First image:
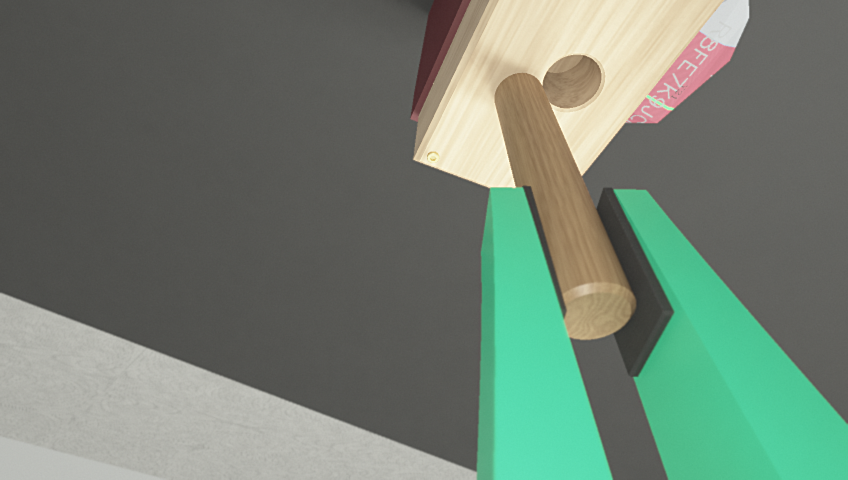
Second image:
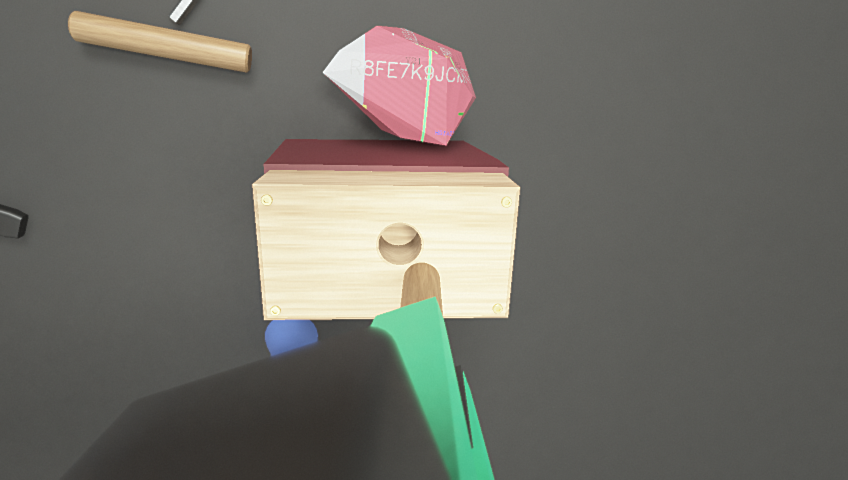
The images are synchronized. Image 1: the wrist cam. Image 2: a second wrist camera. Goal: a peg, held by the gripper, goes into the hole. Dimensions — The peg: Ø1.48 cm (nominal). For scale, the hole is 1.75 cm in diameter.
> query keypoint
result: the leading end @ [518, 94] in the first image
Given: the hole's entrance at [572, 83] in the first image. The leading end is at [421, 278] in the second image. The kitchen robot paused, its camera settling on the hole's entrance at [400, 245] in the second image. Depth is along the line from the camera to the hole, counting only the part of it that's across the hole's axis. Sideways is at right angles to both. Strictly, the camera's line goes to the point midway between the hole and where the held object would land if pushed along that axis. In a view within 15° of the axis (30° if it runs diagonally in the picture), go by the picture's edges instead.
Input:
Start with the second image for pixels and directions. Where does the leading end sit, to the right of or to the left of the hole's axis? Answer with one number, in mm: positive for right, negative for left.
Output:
6.8
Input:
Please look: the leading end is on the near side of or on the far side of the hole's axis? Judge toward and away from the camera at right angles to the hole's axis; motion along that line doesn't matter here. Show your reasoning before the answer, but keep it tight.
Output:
The second image: leading end at [421, 278], hole at [400, 245]
The first image: leading end at [518, 94], hole at [572, 83]
Let g be the gap along the axis, d the offset away from the second image's camera, and s the offset to the right in the second image
s ≈ 6.8 mm
In the second image it looks 14.2 mm out along the axis: 0.33 g + 0.94 d - 0.05 s = 14.2
In the first image it looks -3.2 mm out along the axis: 0.49 g - 0.58 d + 0.65 s = -3.2
Solving: g = 1.9 mm, d = 14.8 mm
Answer: Far side
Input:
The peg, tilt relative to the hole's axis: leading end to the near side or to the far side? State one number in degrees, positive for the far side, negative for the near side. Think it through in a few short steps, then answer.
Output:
Leading end at [421, 278]
20 mm back along its center line: [421, 298]
If it were straight, that would be at [425, 300]
The difference has a component of 2.1 px to the near side
At about 2.46 px/mm, that's 2.1 / 2.46 = 0.9 mm
Its back end leans asin(0.9 / 20) = 3° that way, so its leading end points to the far side
Answer: 3
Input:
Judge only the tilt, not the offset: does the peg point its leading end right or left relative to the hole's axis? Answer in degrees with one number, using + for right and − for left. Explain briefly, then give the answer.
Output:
Leading end at [421, 278]
20 mm back along its center line: [421, 298]
If it were straight, that would be at [425, 300]
The difference has a component of 3.8 px left
At about 2.72 px/mm, that's 3.8 / 2.72 = 1.4 mm
Its back end leans asin(1.4 / 20) = 4° that way, so its leading end points right
Answer: 4
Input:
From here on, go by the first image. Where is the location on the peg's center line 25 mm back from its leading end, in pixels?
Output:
[532, 135]
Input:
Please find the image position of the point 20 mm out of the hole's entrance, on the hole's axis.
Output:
[583, 118]
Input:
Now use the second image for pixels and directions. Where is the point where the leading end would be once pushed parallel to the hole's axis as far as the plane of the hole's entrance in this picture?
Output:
[421, 276]
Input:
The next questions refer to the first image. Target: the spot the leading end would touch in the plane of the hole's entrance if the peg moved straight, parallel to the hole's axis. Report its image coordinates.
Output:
[517, 91]
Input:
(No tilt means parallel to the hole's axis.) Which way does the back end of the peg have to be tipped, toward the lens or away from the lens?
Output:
Away from the lens
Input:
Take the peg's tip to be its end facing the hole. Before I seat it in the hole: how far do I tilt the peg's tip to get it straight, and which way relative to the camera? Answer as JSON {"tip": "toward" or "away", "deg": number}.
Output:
{"tip": "toward", "deg": 2}
